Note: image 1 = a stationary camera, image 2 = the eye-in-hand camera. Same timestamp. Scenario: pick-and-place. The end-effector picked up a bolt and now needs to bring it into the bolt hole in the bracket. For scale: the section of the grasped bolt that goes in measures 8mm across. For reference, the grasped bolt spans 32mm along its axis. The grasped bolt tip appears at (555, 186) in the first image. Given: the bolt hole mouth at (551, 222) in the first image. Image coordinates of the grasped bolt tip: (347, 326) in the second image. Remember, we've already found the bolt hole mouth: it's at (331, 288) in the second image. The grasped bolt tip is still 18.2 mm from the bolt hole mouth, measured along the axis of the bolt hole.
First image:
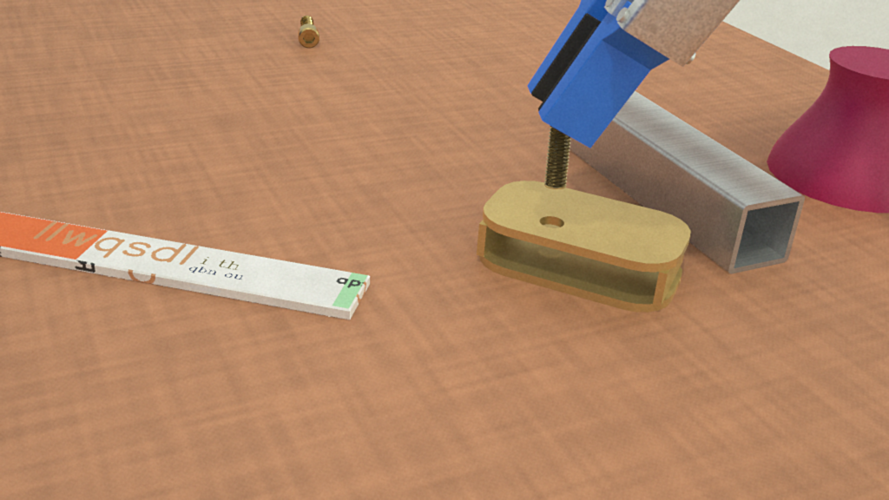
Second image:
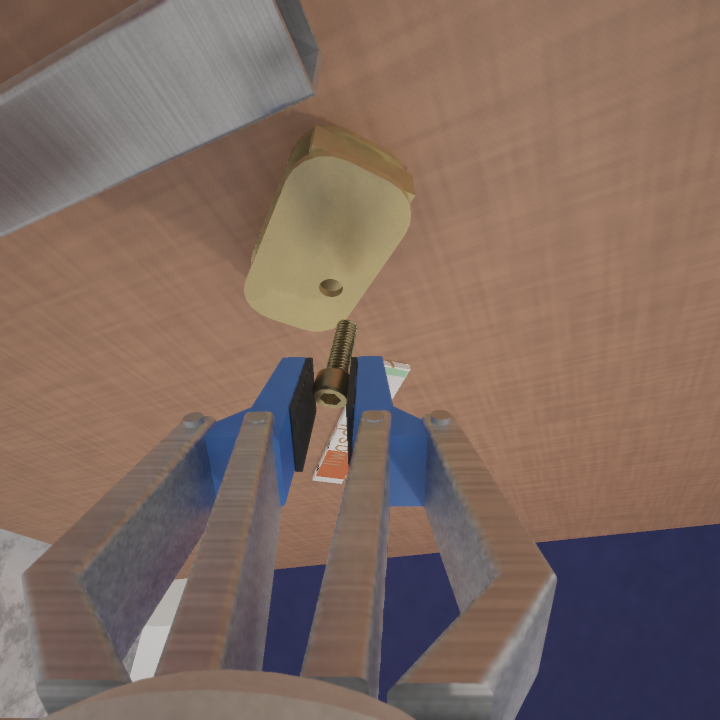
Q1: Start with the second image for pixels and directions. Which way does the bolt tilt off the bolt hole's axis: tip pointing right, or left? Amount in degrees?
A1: right, 8.4°
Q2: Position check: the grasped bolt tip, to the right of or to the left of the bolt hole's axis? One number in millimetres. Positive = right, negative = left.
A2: 7
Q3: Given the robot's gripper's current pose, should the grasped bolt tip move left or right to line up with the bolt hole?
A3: left
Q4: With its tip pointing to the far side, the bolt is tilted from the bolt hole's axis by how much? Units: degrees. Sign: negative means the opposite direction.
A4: -0.8
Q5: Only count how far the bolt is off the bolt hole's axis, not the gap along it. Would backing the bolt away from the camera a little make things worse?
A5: Yes
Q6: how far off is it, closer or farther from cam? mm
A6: farther, 1 mm
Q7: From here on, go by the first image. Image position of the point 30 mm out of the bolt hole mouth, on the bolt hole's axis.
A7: (561, 147)
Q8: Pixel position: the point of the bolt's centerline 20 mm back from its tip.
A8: (560, 131)
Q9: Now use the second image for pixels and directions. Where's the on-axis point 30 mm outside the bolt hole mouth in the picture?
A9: (326, 347)
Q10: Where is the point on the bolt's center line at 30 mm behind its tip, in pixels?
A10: (331, 393)
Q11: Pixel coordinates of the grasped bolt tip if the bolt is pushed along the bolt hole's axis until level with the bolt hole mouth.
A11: (348, 292)
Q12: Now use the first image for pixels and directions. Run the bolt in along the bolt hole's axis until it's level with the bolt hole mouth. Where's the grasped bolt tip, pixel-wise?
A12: (549, 230)
